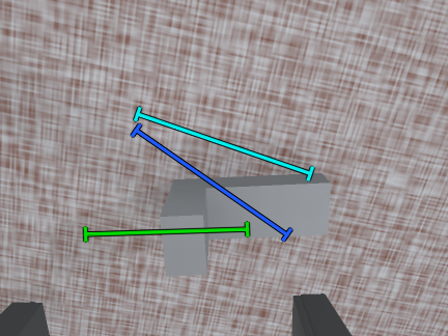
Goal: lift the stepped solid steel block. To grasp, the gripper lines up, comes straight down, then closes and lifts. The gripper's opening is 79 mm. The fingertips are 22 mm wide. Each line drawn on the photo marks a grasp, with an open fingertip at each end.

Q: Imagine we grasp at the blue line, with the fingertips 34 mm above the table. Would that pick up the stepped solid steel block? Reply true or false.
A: false
